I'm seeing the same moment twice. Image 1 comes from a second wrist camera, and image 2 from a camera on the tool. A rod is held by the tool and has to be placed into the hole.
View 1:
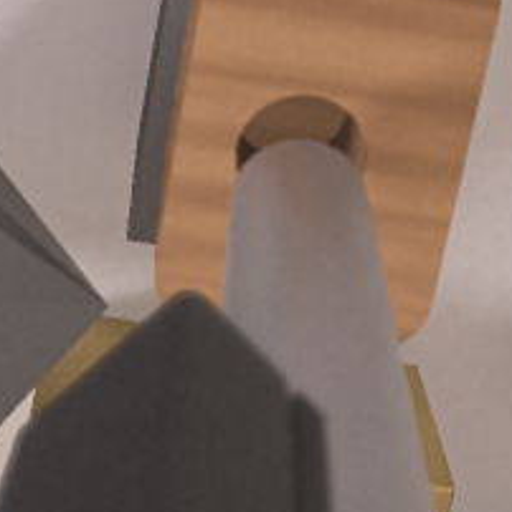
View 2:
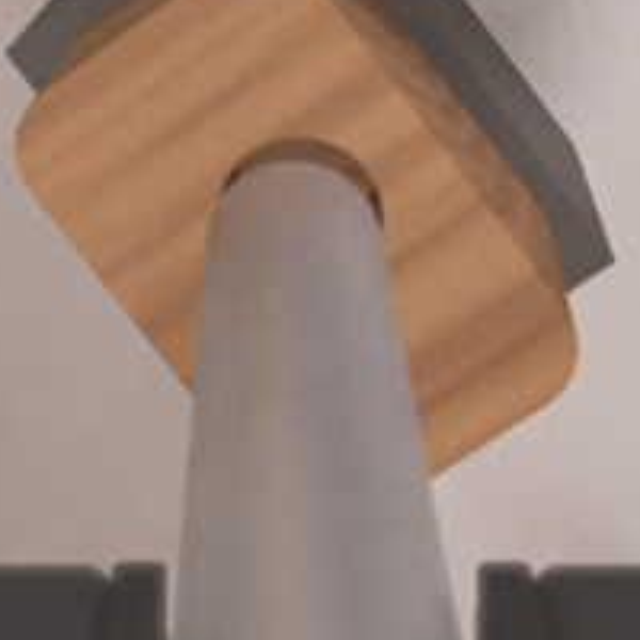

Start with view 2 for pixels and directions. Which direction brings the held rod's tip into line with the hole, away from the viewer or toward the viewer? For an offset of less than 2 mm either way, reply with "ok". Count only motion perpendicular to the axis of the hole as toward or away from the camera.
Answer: ok
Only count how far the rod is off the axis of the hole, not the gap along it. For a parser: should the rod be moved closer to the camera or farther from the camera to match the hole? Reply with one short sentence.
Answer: It should be moved farther from the camera.
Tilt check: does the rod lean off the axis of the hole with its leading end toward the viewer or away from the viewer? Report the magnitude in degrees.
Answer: away, 1 deg
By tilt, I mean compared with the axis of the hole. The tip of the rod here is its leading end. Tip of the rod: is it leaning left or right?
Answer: Left.
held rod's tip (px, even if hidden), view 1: [298, 202]
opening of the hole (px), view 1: [301, 157]
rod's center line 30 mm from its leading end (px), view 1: [308, 343]
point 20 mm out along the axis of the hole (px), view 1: [319, 240]
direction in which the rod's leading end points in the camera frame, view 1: [0.00, -0.18, 0.98]
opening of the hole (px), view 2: [299, 216]
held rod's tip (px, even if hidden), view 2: [292, 240]
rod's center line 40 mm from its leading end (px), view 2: [308, 508]
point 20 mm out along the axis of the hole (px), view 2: [286, 315]
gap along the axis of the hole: 9.1 mm
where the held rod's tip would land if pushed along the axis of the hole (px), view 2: [298, 200]
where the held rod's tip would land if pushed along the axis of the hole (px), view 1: [292, 166]
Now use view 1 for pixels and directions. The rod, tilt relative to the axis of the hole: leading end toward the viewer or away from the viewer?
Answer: away
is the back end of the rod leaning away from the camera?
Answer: no
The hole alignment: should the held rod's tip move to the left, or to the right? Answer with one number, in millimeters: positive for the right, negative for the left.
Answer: 1.2
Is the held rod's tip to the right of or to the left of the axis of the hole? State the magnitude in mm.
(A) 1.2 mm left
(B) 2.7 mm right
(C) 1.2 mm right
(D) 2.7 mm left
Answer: A
